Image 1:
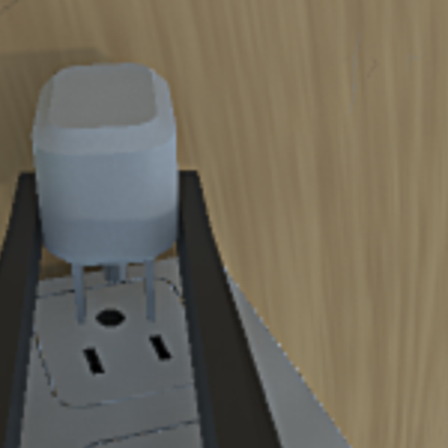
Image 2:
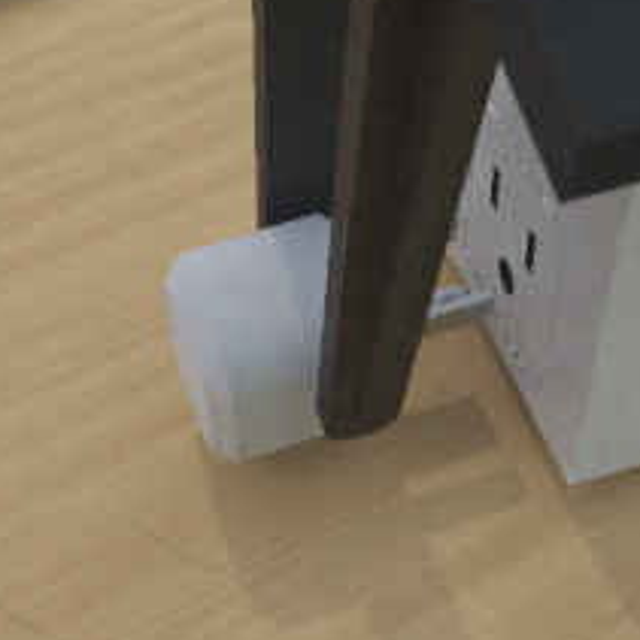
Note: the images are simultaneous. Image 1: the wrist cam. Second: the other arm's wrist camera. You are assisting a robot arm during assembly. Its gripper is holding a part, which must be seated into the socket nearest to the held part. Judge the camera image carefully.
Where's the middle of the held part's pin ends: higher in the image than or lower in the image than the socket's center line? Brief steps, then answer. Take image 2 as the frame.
Leading end at (470, 280), socket at (509, 246)
Gap along the axis ≈ 5.0 mm
Pushed straight in, it lands at (502, 271)
Its miss has a component of 22.6 px toward the bottom of the picture
Scale that way ≈ 7.22 px/mm
Offset = 22.6 / 7.22 = 3.1 mm
So: lower

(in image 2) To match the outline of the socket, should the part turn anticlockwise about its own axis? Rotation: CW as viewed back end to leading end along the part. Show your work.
Across its leading end, its midline runs from (451, 238) to (489, 323)
Matched to the socket, that would run from (450, 246) to (491, 315)
So it's rolled about 16° clockwise
So: yes

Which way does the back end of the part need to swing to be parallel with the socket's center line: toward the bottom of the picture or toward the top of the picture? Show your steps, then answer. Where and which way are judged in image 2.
Leading end at (470, 280)
30 mm back along its center line: (271, 343)
If it were straight, that would be at (268, 333)
The difference has a component of 10.3 px toward the bottom of the picture
At about 7.32 px/mm, that's 10.3 / 7.32 = 1.4 mm
Its back end leans asin(1.4 / 30) = 3° that way, so its leading end points toward the top of the picture
So: up

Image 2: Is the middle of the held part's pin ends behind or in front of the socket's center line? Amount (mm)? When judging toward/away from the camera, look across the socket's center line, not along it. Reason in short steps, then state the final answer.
Image 2: leading end at (470, 280), socket at (509, 246)
Image 1: leading end at (116, 296), socket at (119, 336)
Let g be the gap along the axis, d the offset away from image 2's camera, and s the offset downward in image 2
s ≈ 3.1 mm
In image 2 it looks 6.4 mm out along the axis: 0.95 g + 0.32 d = 6.4
In image 1 it looks -0.6 mm across the axis (right is positive): 0.42 d - 0.91 s = -0.6
Solving: g = 5.0 mm, d = 5.3 mm
So: 5.3 mm behind
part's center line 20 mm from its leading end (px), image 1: (110, 207)
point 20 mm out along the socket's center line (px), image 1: (119, 250)
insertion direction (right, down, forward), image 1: [0.00, 0.92, 0.39]
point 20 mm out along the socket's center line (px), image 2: (373, 282)
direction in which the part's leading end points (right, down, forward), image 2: [0.93, -0.33, 0.17]
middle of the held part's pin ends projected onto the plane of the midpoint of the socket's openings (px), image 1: (116, 316)

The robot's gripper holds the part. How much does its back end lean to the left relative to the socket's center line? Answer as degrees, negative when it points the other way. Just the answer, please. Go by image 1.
3

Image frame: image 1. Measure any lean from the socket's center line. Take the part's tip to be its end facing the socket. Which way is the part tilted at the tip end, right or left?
Right
